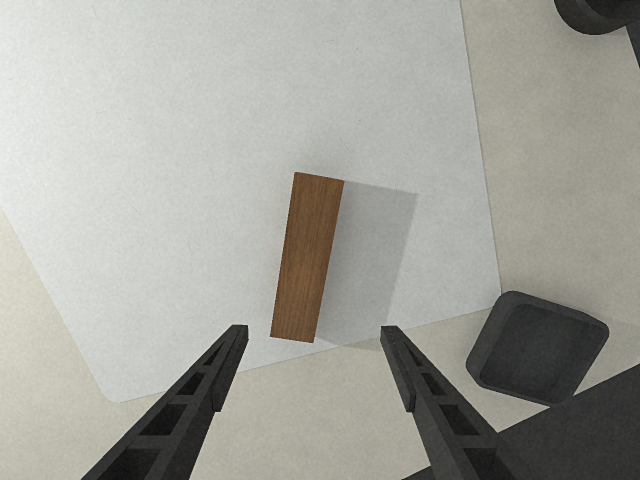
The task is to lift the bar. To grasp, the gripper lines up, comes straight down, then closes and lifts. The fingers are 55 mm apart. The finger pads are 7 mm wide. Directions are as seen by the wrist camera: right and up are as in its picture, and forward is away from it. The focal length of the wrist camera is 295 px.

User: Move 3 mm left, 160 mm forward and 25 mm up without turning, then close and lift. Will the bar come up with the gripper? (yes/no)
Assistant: no

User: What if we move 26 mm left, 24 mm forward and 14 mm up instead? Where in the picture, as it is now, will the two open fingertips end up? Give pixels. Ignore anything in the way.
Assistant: (208, 288) and (318, 289)

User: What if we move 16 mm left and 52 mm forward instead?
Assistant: (243, 305) and (335, 306)
